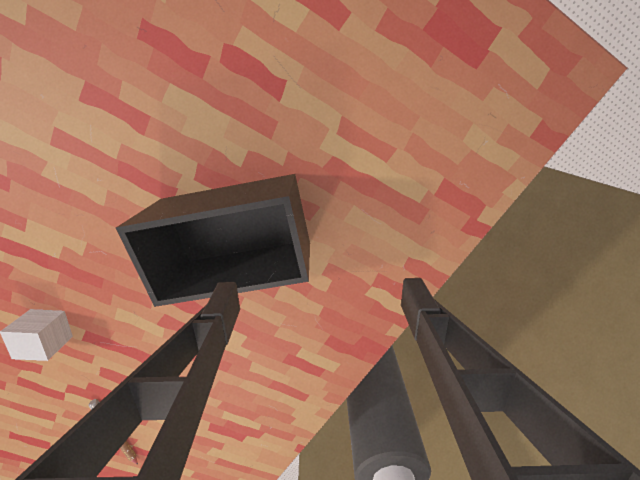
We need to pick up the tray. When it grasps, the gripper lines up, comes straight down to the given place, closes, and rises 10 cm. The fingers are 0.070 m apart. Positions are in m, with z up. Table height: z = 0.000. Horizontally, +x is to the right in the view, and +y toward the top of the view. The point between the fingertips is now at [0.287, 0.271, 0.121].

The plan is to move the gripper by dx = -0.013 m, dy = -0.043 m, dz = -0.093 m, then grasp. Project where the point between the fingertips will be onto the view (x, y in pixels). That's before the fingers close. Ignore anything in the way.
[301, 272]

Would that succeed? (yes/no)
no

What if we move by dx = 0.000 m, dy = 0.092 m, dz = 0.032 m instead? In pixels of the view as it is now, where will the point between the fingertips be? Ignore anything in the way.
[322, 19]

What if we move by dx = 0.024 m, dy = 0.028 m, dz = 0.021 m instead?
[394, 260]
